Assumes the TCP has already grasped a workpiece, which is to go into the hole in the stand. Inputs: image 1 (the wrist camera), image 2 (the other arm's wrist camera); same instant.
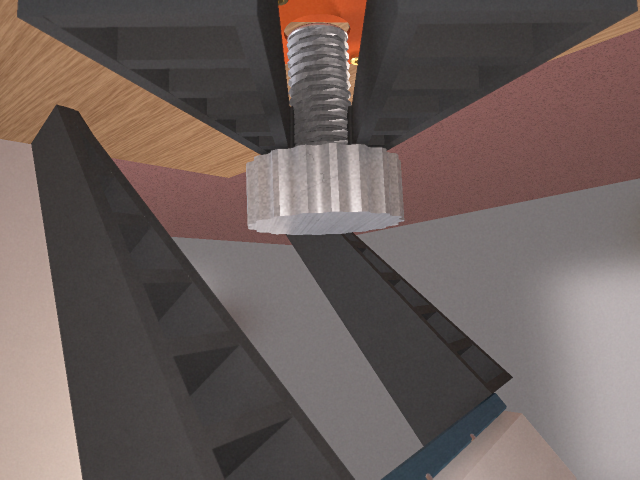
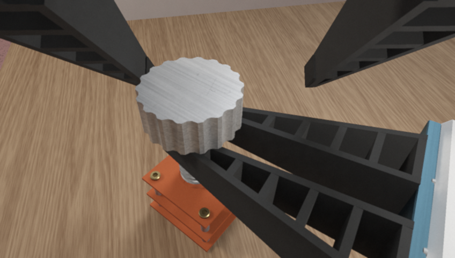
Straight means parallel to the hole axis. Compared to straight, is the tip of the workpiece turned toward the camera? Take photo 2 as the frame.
Yes
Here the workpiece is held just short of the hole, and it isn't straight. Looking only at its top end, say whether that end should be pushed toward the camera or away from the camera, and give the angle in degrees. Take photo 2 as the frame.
Toward the camera, 2°
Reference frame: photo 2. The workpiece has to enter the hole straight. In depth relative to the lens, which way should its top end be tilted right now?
Toward the lens
